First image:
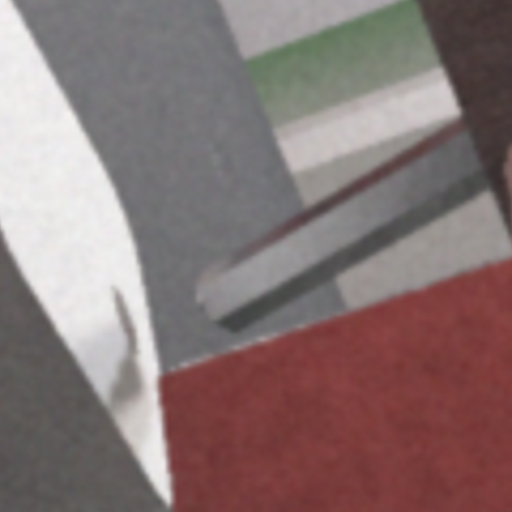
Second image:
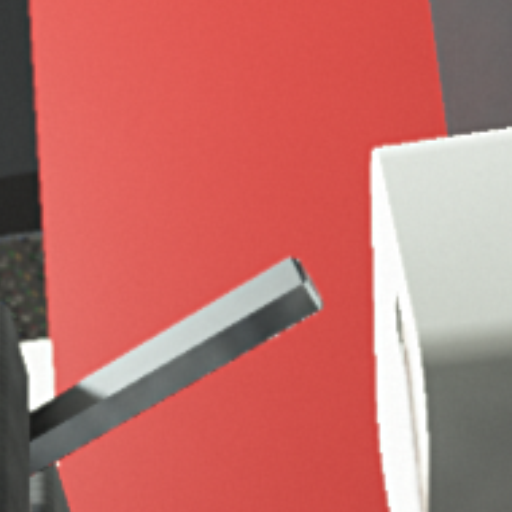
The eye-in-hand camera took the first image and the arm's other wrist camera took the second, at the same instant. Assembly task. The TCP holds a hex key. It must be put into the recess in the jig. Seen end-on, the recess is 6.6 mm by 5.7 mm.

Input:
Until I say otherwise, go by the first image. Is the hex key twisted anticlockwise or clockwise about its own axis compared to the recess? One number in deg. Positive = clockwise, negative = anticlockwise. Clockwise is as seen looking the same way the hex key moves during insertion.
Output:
20
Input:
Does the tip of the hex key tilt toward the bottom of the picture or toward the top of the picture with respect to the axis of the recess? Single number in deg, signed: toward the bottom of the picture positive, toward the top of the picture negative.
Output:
9
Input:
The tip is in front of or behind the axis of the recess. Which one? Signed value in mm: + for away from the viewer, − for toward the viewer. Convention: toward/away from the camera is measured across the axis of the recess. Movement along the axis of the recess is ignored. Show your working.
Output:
The first image: tip at (215, 304), recess at (125, 318)
The second image: tip at (310, 281), recess at (399, 328)
Let g be the gap along the axis, d the offset away from the first image's camera, and s the offset downward in the first image
s ≈ 1.4 mm
In the first image it looks 7.8 mm out along the axis: 0.98 g + 0.19 d = 7.8
In the second image it looks -5.0 mm across the axis (down is positive): -1.0 d - 0.08 s = -5.0
Solving: g = 7.0 mm, d = 4.9 mm
So: 4.9
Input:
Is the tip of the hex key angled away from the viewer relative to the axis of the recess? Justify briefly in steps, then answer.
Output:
If it were straight, the hex key would be seen about 82° from end-on
It's seen about 60° from end-on
Its rear end leans 82 - 60 = 22° toward the viewer, so its tip points away from the viewer
So: yes
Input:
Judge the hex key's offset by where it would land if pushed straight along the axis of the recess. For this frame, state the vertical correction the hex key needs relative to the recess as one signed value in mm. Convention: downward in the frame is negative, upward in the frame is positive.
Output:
+1.4 mm
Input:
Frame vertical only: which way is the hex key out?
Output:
Toward the bottom
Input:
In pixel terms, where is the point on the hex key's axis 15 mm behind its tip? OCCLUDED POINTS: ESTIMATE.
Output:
(350, 225)
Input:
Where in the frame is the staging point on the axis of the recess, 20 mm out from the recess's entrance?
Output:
(347, 239)
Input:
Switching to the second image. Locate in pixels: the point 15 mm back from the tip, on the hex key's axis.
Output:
(159, 369)
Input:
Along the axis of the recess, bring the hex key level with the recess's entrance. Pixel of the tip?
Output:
(395, 269)
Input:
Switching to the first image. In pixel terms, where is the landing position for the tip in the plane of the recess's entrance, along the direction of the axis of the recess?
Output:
(140, 330)
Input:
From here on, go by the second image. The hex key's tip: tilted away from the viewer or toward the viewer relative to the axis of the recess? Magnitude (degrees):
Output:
7° toward
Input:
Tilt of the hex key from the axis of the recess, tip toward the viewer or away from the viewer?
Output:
toward
